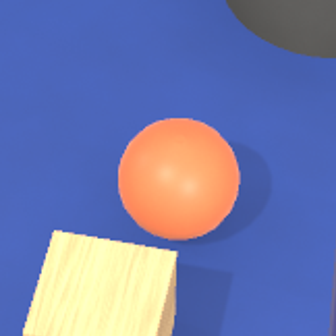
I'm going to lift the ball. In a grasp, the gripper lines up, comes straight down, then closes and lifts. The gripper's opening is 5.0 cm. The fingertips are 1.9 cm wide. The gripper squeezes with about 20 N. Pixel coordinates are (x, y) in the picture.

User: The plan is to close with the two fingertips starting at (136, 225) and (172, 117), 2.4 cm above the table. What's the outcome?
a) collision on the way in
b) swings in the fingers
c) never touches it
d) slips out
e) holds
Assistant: e
